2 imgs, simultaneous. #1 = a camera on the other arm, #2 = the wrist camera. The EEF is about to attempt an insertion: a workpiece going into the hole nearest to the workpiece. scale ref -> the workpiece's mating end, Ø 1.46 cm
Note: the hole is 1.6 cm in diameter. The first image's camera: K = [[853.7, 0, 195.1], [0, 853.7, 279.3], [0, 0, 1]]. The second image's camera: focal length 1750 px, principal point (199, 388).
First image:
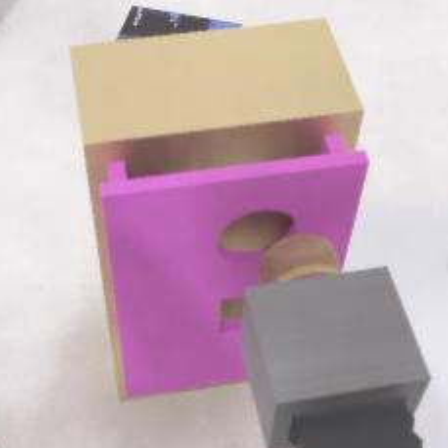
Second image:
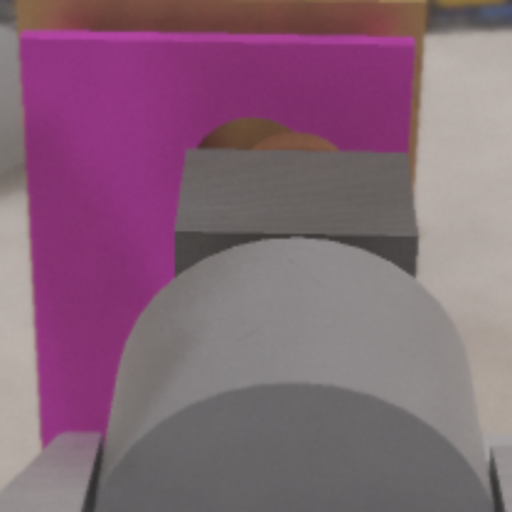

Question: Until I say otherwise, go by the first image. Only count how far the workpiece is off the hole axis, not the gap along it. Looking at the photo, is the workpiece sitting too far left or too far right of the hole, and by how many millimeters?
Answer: Too far right, 5.7 mm
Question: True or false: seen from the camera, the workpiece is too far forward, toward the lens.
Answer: True
